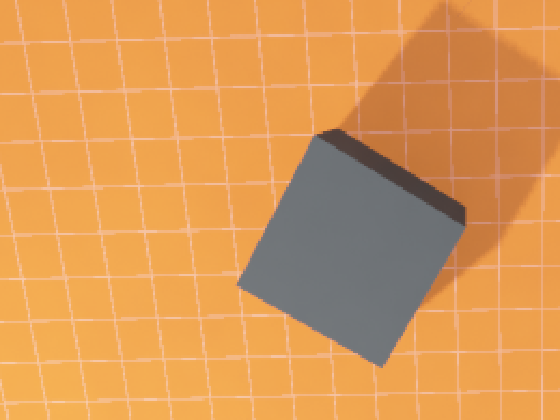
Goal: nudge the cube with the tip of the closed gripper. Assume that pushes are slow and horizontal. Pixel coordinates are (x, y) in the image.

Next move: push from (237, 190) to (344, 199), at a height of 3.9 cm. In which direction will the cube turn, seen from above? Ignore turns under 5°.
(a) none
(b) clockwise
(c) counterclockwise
b
